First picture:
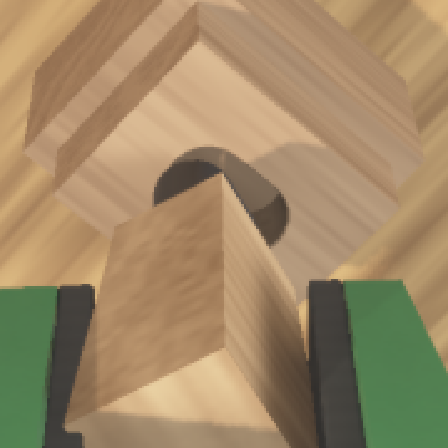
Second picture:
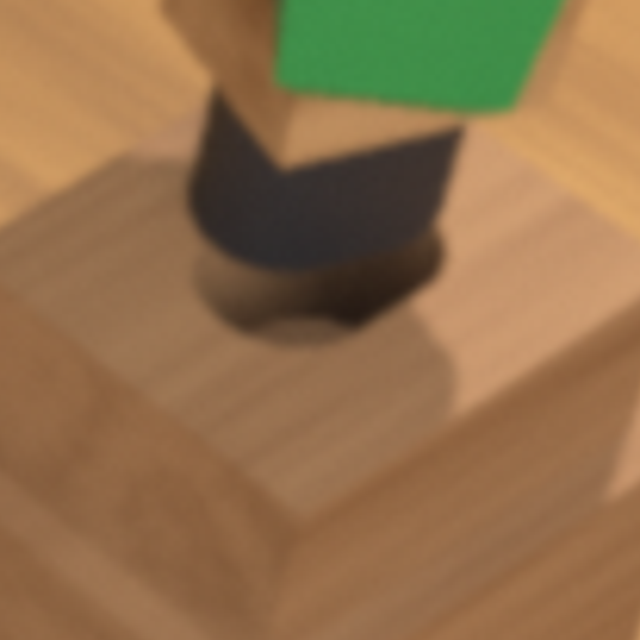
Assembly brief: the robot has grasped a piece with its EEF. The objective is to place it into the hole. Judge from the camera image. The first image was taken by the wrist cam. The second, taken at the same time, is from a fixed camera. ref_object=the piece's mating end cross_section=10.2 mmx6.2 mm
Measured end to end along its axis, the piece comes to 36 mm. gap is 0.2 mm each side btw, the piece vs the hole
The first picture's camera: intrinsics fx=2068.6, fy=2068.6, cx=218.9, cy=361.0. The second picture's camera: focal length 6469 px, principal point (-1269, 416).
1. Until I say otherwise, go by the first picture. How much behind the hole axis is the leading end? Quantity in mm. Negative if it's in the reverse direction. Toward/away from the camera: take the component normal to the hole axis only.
0
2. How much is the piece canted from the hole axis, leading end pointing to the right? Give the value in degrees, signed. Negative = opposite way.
1
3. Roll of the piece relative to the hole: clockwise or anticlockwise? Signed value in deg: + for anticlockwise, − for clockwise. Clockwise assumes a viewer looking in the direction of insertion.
-19
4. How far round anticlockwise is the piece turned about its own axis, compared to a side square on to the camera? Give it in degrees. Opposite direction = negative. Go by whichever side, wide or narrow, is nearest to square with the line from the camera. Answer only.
31
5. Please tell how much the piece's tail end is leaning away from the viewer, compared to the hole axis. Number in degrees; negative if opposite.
0
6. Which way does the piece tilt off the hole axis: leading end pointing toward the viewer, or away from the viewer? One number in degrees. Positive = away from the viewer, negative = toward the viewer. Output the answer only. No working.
0
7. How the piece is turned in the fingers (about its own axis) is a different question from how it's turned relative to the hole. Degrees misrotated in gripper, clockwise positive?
-29°
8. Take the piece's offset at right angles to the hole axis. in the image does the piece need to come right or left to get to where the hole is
right
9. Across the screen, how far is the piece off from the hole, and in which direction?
2 mm to the left
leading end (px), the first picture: (206, 213)
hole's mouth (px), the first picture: (226, 201)
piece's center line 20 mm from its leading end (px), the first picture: (203, 342)
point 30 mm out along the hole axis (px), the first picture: (236, 403)
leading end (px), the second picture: (313, 209)
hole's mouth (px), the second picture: (319, 260)
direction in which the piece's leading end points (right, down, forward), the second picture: [-0.02, 0.73, 0.69]
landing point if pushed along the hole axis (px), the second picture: (307, 230)
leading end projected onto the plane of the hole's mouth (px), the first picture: (206, 207)
